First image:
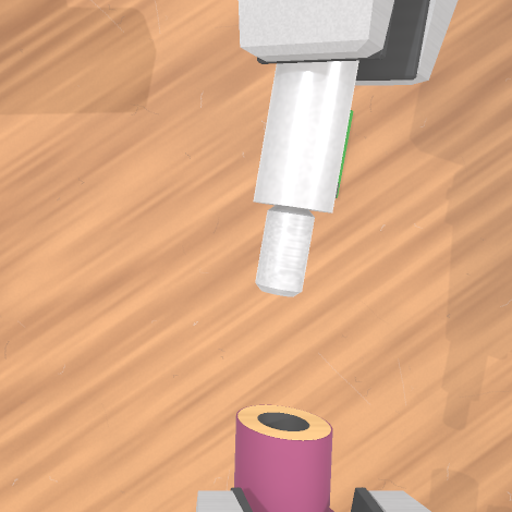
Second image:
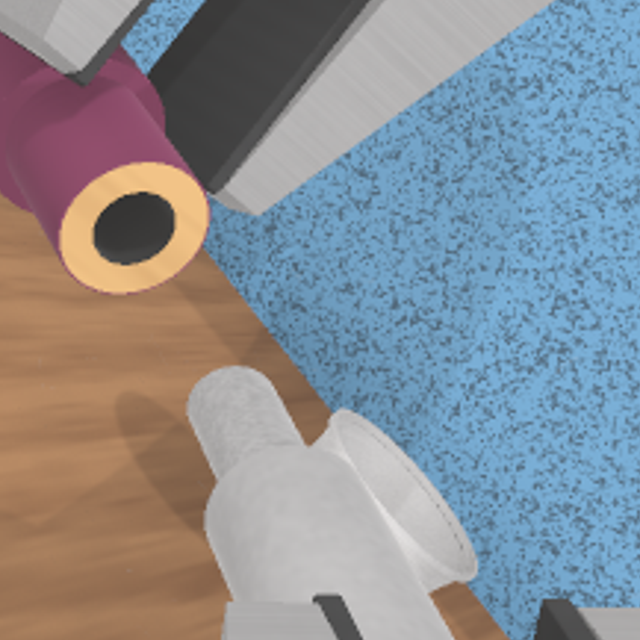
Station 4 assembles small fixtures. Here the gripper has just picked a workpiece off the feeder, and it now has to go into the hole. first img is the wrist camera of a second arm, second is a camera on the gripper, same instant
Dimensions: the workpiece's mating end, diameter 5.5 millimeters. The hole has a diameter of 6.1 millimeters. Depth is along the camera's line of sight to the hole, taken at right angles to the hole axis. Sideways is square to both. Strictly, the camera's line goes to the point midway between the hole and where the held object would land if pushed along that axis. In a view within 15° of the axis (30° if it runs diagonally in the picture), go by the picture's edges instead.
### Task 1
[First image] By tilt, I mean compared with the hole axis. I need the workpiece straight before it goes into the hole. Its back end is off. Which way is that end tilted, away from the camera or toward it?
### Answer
Away from the camera.
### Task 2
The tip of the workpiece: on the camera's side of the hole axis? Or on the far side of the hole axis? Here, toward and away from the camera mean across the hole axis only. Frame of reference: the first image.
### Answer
Far side
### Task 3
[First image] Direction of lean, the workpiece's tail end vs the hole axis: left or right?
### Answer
Right
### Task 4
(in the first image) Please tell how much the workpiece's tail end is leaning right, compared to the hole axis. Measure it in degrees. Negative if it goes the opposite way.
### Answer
7.1
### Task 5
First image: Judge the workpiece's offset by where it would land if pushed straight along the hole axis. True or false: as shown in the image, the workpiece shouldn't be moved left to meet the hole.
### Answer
True
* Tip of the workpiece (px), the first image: (277, 293)
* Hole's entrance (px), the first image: (283, 421)
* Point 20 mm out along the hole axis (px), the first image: (288, 265)
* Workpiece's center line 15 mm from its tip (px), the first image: (297, 175)
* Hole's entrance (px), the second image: (134, 228)
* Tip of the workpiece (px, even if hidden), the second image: (227, 396)
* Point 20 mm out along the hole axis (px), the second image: (258, 419)
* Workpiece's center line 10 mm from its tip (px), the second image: (280, 502)
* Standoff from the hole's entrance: 16.2 mm
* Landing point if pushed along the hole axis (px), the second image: (131, 244)
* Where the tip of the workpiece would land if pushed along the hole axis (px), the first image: (273, 418)
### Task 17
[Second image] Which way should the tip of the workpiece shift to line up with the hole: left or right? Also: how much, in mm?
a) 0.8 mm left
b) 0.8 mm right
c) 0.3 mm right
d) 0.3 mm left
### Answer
b
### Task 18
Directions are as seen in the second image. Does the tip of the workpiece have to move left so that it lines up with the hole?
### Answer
No
